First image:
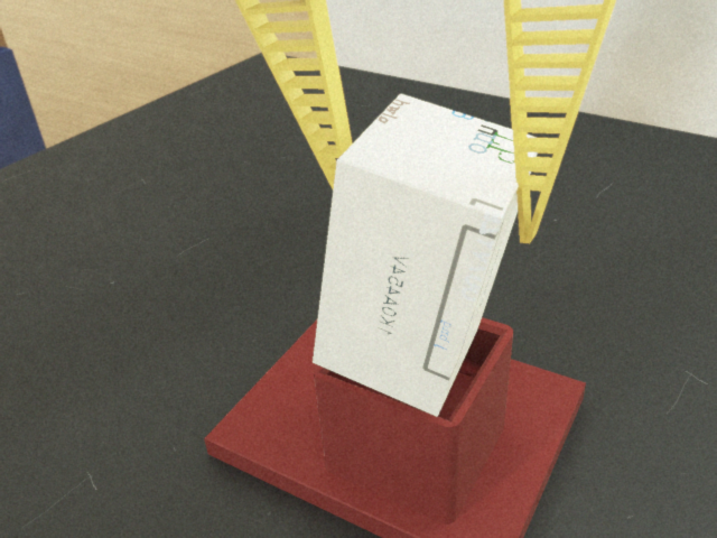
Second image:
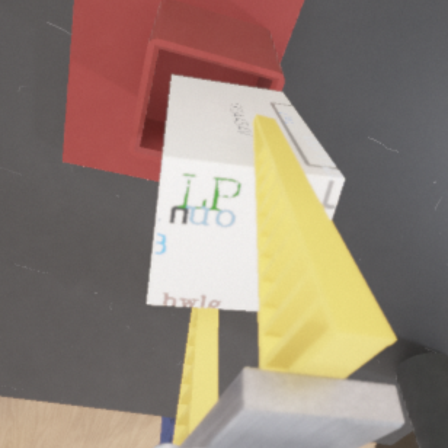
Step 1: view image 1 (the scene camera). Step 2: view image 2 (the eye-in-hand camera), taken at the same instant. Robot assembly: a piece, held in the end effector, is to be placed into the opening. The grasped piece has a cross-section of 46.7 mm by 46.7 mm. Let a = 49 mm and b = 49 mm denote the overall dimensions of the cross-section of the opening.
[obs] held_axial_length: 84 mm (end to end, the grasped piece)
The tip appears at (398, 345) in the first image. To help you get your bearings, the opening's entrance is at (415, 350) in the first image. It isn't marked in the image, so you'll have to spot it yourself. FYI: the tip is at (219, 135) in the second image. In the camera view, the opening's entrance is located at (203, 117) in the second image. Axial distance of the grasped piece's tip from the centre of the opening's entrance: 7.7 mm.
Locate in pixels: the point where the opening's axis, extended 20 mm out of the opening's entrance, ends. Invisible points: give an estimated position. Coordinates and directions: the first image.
(415, 309)
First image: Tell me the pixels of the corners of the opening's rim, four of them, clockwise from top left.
(388, 297), (500, 331), (448, 416), (326, 370)
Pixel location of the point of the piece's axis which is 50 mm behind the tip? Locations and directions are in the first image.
(423, 239)
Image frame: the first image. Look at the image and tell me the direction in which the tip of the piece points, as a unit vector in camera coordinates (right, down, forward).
[-0.12, 0.75, 0.65]
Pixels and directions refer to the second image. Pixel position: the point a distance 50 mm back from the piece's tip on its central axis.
(229, 188)
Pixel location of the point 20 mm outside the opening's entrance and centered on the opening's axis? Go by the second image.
(202, 141)
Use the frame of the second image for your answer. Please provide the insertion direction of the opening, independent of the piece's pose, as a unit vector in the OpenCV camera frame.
[-0.05, -0.64, 0.77]
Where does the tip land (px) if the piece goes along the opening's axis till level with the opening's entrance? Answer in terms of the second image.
(219, 126)
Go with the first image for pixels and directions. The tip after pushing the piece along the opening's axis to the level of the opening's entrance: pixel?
(399, 361)
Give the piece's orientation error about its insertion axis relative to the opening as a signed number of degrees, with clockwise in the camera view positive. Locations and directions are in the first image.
-6°
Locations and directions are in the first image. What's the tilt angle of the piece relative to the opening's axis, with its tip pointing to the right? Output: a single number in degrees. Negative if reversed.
-10
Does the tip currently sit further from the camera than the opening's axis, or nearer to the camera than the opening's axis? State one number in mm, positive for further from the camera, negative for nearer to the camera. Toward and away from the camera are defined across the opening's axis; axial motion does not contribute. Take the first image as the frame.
-6
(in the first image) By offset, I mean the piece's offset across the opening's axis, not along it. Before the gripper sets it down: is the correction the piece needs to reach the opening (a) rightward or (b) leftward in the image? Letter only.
a
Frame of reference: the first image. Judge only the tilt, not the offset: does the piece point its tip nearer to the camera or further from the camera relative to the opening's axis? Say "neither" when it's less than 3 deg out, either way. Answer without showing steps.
Further
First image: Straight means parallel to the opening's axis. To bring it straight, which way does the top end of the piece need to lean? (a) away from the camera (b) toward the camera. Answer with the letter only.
a
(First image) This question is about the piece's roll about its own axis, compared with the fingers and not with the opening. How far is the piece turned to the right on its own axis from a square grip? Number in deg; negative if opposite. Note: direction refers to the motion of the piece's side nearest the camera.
6
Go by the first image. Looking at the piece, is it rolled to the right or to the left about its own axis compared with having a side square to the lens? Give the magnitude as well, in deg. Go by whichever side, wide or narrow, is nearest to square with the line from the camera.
Left, 12 deg
